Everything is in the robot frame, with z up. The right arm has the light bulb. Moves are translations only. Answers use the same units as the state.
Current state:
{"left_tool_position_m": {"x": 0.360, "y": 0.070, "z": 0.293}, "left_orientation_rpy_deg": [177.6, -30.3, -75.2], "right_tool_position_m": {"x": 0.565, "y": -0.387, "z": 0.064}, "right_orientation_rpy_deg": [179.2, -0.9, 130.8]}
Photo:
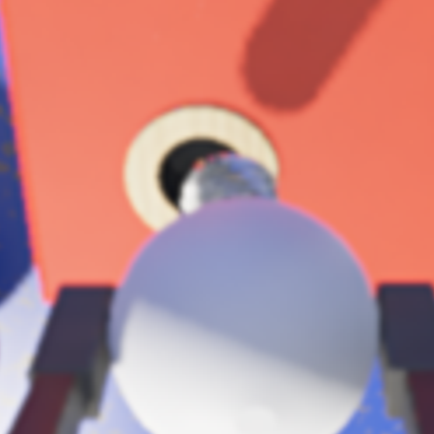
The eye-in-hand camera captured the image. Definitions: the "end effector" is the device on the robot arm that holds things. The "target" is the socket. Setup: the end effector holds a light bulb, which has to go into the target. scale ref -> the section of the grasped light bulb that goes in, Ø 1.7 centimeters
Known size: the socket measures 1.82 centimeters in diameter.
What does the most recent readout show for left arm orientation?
[177.6, -30.3, -75.2]
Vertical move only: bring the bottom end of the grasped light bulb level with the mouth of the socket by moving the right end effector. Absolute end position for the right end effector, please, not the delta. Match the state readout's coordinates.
{"x": 0.565, "y": -0.387, "z": 0.052}
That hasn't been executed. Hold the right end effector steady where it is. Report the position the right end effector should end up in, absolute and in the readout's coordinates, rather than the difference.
{"x": 0.565, "y": -0.387, "z": 0.064}
